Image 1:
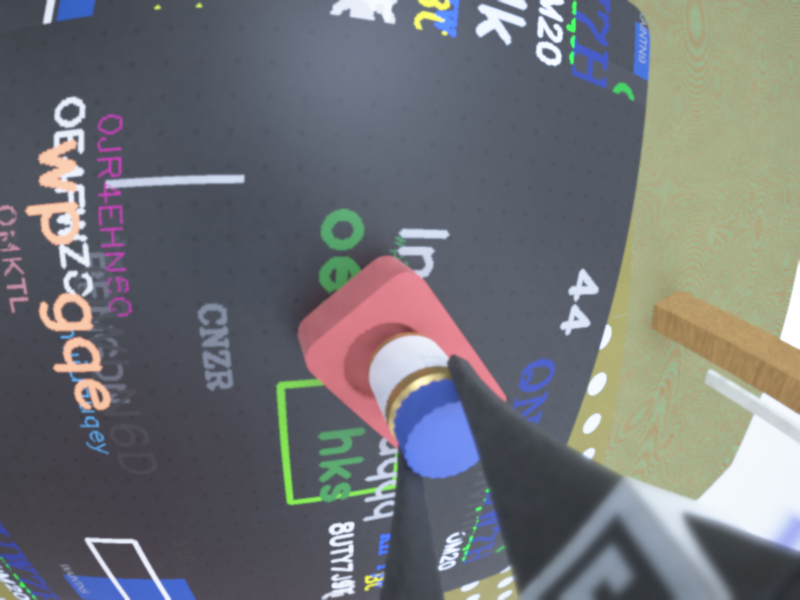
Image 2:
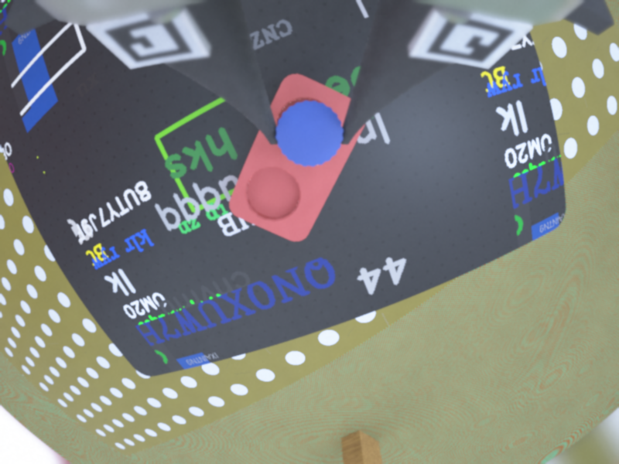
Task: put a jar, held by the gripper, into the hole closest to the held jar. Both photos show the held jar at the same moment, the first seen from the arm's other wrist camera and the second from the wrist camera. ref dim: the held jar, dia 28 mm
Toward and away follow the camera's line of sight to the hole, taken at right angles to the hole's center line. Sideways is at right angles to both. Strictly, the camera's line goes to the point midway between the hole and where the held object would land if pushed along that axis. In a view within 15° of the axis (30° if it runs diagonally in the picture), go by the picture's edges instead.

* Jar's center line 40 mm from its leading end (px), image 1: [443, 429]
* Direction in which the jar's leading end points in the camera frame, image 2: [0.00, -0.28, 0.96]
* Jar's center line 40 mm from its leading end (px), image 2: [309, 133]
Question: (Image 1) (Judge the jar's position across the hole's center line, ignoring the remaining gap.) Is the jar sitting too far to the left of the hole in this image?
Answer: No
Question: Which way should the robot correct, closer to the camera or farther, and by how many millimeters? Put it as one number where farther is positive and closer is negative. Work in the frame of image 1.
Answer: -3 mm
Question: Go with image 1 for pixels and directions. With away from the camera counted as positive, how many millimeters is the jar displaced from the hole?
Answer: 3 mm
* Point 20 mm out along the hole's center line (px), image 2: [304, 128]
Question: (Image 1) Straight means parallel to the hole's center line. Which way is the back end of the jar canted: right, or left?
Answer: It's canted left.
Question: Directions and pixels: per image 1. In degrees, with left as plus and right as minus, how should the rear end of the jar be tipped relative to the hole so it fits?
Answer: -3°
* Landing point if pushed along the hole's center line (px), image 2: [309, 135]
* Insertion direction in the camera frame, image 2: [0.00, -0.37, 0.93]
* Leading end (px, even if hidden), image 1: [404, 365]
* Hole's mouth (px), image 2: [304, 126]
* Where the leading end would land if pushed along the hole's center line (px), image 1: [400, 361]
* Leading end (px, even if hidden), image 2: [309, 136]
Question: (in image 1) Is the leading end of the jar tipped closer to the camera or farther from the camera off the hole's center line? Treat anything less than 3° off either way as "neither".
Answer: Farther
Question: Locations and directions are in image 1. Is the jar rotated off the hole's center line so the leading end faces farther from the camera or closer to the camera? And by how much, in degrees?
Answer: Farther, 5°
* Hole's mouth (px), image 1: [385, 363]
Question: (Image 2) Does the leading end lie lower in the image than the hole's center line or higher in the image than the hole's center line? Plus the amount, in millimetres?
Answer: Lower, 5 mm
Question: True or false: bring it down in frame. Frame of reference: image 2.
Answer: False
